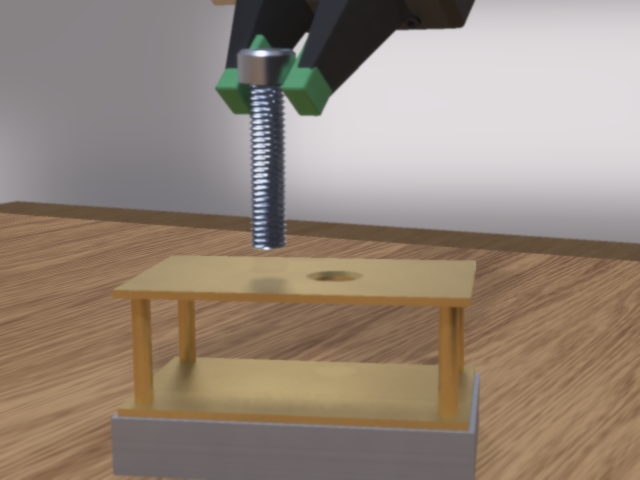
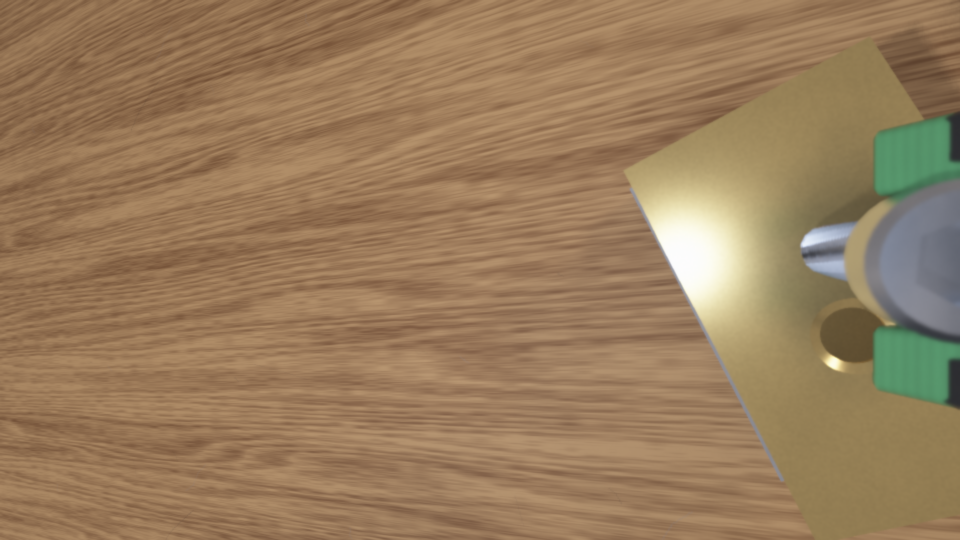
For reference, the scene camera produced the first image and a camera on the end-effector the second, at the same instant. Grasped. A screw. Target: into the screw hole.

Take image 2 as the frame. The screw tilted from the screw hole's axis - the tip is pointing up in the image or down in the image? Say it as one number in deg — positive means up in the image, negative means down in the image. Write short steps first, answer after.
Tip at (830, 249)
30 mm back along its center line: (884, 254)
If it were straight, that would be at (898, 243)
The difference has a component of 10.4 px down in the image
At about 7.41 px/mm, that's 10.4 / 7.41 = 1.4 mm
Its rear end leans asin(1.4 / 30) = 3° that way, so its tip points up in the image
Answer: 3
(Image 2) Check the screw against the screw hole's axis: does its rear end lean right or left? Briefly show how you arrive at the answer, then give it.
Tip at (830, 249)
30 mm back along its center line: (884, 254)
If it were straight, that would be at (898, 243)
The difference has a component of 13.2 px left
At about 9.34 px/mm, that's 13.2 / 9.34 = 1.4 mm
Its rear end leans asin(1.4 / 30) = 3° that way, so its tip points right
Answer: left
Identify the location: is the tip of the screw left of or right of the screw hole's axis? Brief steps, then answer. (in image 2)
Tip at (830, 249), screw hole at (855, 336)
Gap along the axis ≈ 7.3 mm
Pushed straight in, it lands at (819, 250)
Its miss has a component of 36.3 px left
Scale that way ≈ 5.88 px/mm
Offset = 36.3 / 5.88 = 6.2 mm
Answer: left
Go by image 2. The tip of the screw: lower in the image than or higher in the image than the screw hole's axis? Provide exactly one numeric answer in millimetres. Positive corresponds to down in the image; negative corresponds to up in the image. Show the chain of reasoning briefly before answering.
Tip at (830, 249), screw hole at (855, 336)
Gap along the axis ≈ 7.3 mm
Pushed straight in, it lands at (819, 250)
Its miss has a component of 85.1 px up in the image
Scale that way ≈ 4.83 px/mm
Offset = 85.1 / 4.83 = 17.6 mm
Answer: -17.6
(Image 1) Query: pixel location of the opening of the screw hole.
(334, 276)
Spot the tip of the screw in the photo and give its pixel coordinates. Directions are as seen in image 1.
(268, 247)
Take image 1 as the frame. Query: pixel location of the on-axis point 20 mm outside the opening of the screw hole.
(334, 202)
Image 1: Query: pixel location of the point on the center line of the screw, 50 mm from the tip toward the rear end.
(267, 62)
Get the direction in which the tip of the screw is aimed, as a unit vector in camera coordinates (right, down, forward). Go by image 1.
[0.00, 0.98, 0.22]
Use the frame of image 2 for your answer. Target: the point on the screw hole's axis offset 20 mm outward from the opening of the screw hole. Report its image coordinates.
(898, 354)
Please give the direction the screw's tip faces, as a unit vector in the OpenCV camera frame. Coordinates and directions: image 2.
[0.43, -0.06, 0.90]
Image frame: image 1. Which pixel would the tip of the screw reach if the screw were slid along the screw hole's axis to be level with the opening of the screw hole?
(268, 273)
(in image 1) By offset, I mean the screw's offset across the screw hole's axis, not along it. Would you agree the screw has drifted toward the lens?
No
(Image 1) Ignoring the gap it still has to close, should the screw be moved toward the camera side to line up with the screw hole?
Yes
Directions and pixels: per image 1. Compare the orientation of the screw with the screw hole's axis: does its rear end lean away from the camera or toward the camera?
toward
